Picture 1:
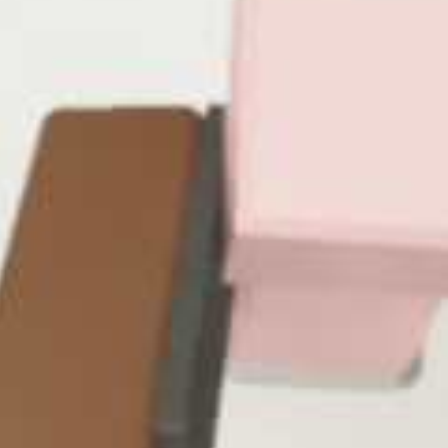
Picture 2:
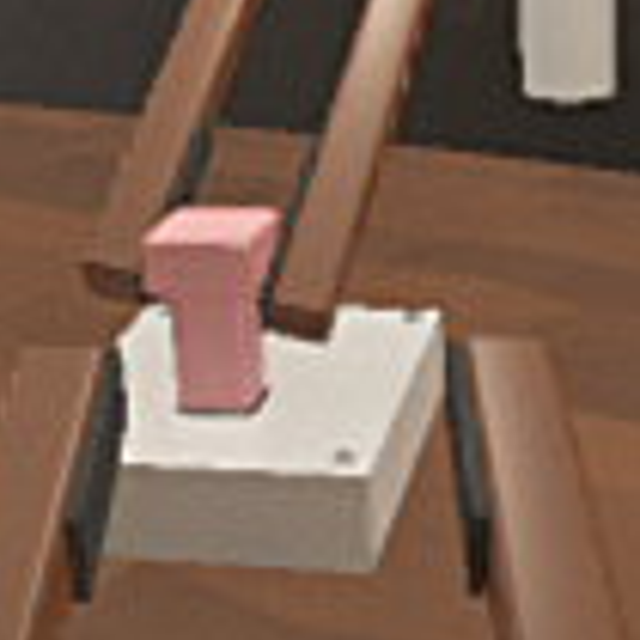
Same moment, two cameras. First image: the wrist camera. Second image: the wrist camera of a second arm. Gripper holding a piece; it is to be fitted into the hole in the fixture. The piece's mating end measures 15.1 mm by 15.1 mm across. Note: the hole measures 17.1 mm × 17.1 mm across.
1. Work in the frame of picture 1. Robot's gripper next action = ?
It's lined up and straight, so push it straight in.
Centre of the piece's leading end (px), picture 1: (321, 280)
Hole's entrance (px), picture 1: (319, 284)
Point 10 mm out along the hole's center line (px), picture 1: (337, 239)
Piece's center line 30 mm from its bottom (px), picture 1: (380, 130)
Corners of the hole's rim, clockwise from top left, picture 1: (218, 179), (423, 195), (422, 391), (210, 377)
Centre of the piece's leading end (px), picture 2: (222, 394)
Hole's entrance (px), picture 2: (222, 399)
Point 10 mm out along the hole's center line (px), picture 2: (219, 353)
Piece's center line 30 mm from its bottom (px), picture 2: (211, 252)
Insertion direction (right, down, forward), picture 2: [0.06, 0.93, 0.36]
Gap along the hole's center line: 1.0 mm
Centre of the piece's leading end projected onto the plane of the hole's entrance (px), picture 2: (223, 399)
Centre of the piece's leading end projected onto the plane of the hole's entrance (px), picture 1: (319, 285)
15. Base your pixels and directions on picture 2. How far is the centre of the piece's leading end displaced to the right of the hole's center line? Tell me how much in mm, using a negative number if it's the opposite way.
0.0
